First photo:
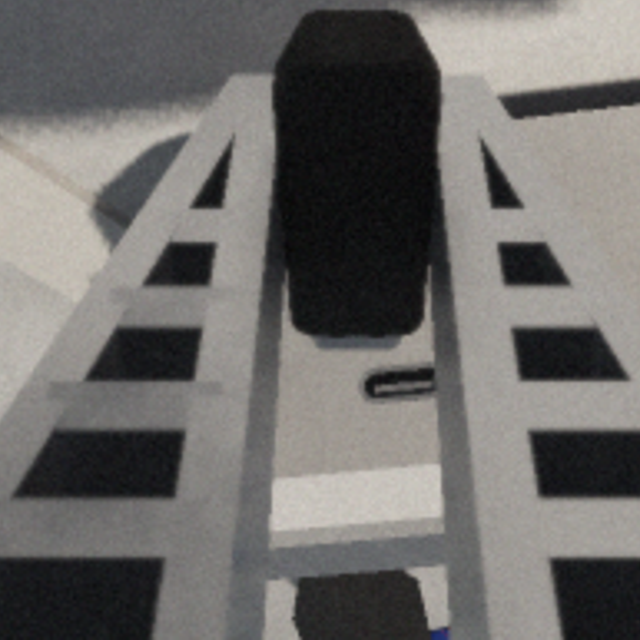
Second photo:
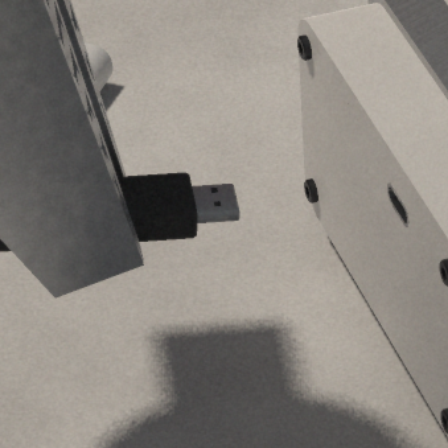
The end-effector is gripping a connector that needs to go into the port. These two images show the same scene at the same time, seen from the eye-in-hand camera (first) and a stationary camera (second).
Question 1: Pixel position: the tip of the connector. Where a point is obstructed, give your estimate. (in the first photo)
(357, 337)
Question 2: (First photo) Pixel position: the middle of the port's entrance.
(402, 383)
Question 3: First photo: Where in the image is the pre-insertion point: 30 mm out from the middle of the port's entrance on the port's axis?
(355, 241)
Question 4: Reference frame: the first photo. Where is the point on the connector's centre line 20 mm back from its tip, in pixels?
(357, 234)
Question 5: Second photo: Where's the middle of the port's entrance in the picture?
(397, 204)
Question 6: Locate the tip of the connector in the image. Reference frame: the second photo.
(236, 201)
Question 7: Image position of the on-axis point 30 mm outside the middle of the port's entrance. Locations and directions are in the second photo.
(224, 245)
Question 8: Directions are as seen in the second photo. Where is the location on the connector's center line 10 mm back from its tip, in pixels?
(174, 206)
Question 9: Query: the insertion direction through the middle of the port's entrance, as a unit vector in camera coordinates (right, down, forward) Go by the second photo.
[0.93, -0.24, 0.28]
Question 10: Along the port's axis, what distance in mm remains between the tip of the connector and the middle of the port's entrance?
27.6 mm
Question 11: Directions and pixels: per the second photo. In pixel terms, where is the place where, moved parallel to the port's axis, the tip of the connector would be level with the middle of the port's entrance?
(397, 164)
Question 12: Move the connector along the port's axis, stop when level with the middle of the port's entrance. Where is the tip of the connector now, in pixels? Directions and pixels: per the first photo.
(402, 461)
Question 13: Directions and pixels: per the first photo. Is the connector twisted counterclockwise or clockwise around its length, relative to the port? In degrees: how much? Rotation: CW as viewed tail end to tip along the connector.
Clockwise, 1°
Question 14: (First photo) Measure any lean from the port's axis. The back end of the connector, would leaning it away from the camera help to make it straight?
Yes
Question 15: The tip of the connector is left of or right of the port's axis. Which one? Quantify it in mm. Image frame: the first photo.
Left, 2.8 mm
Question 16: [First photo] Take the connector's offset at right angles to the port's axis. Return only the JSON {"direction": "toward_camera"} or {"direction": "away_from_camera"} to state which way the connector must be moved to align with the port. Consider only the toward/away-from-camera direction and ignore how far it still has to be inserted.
{"direction": "away_from_camera"}
